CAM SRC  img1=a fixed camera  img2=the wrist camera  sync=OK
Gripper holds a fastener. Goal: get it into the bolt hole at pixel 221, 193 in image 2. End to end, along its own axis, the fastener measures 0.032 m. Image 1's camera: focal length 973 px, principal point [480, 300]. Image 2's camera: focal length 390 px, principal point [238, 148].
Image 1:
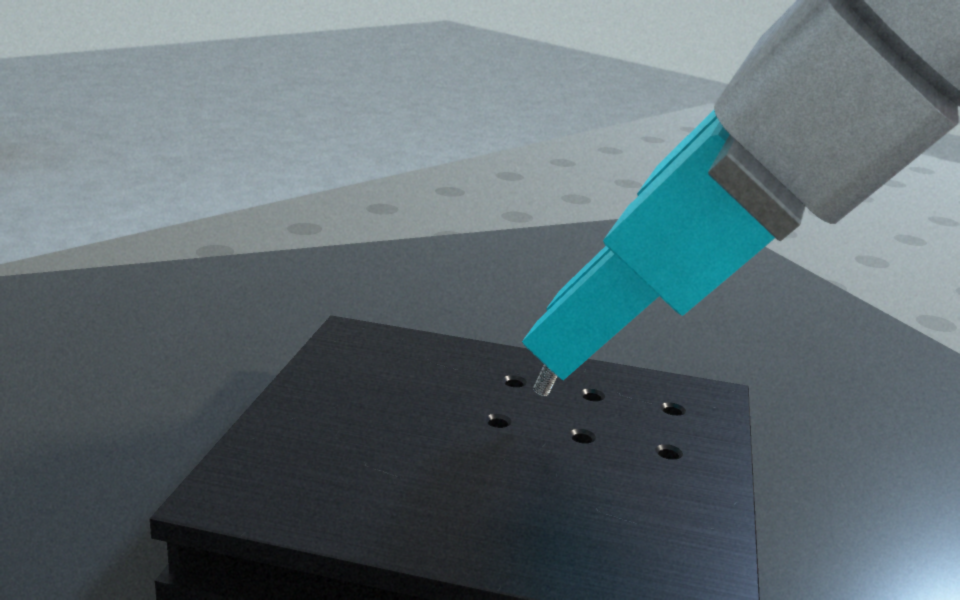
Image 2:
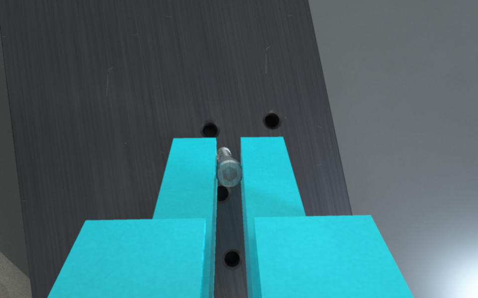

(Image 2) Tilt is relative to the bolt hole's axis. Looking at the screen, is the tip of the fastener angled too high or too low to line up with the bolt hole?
Too high
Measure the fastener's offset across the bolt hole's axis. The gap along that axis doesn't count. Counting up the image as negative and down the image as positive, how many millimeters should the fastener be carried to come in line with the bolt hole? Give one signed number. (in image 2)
+14.1 mm
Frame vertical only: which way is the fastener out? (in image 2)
Toward the top
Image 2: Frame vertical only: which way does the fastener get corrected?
Toward the bottom
